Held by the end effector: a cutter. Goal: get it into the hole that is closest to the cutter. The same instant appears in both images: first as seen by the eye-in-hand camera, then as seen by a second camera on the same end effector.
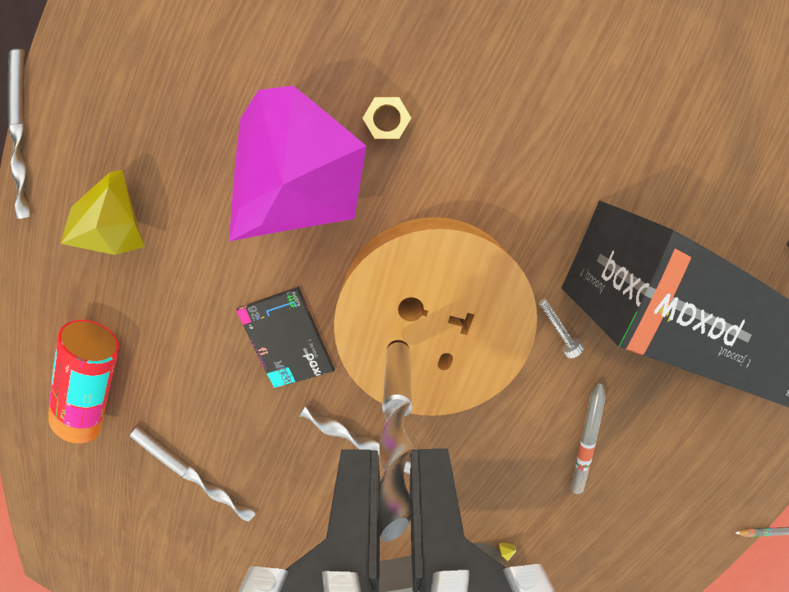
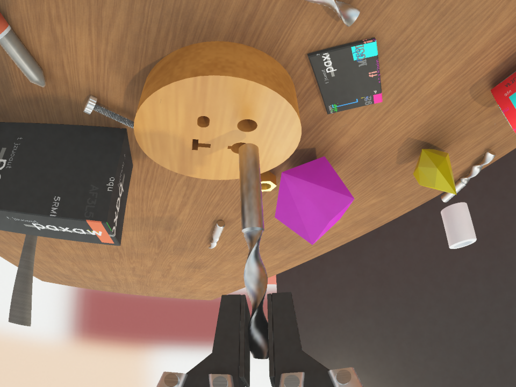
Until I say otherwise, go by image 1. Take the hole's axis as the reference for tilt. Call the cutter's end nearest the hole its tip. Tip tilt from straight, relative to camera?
2° away from the camera.

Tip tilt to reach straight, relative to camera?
2° toward the camera.

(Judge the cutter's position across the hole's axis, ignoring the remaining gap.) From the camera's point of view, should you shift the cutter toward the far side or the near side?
The far side
